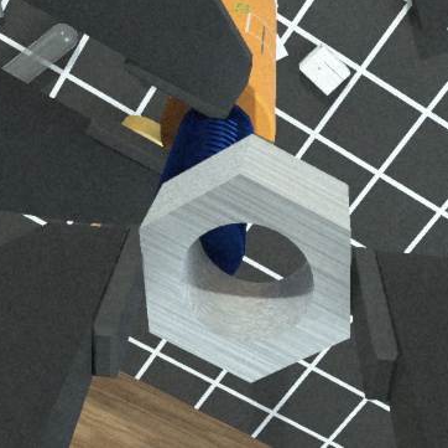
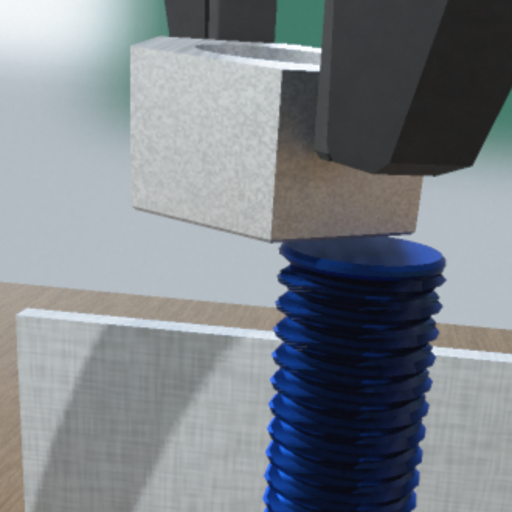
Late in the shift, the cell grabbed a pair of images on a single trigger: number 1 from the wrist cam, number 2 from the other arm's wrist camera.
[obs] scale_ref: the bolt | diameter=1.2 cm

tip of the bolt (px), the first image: [192, 248]
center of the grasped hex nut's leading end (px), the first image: [256, 230]
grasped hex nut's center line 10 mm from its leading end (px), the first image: [246, 282]
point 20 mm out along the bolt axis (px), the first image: [164, 373]
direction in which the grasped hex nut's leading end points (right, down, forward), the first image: [0.10, -0.32, 0.94]
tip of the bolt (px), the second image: [363, 247]
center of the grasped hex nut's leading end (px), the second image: [277, 204]
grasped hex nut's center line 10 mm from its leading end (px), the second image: [287, 58]
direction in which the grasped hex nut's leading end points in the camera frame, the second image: [-0.09, 0.89, 0.44]
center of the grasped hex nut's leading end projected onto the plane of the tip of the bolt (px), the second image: [275, 228]
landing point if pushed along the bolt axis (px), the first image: [257, 222]
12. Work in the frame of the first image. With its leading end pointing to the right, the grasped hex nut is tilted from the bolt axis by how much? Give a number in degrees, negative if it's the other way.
+4
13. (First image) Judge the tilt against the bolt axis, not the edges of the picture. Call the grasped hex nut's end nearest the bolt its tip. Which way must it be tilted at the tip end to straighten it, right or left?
left
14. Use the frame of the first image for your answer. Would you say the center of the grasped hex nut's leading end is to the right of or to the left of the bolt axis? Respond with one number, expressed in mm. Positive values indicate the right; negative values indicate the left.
+7
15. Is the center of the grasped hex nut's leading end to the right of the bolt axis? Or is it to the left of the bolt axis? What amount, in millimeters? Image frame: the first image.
right, 7 mm
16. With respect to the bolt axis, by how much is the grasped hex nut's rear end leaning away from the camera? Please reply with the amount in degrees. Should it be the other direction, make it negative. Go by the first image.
-1
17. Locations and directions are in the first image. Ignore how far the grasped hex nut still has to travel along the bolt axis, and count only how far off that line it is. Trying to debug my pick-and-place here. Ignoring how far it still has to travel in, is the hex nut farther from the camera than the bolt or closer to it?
Closer
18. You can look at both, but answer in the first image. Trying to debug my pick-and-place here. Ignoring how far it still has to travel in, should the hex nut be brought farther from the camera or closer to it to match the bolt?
Farther
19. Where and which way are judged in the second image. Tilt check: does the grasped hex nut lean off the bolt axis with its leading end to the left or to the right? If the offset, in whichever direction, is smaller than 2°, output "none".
none
